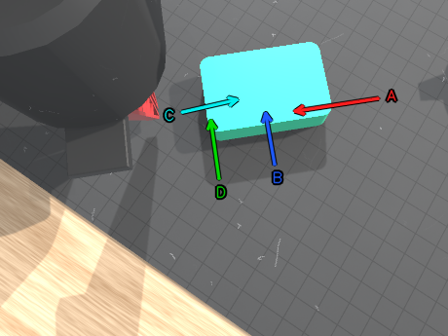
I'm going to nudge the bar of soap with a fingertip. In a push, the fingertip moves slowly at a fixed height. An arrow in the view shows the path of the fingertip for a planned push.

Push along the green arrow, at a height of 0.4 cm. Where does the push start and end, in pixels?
From (219, 178) to (210, 120)

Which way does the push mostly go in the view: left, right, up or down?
up

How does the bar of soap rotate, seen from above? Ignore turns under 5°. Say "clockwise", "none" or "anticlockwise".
clockwise
